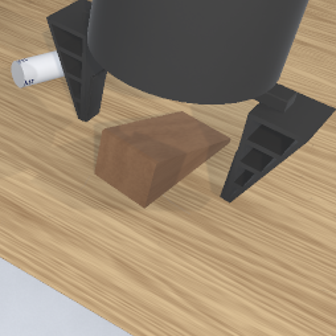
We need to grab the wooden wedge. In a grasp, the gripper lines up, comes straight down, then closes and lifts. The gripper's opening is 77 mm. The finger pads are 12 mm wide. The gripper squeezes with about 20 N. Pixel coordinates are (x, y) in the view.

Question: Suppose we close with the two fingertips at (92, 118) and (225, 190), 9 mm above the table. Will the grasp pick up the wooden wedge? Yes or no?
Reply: Yes
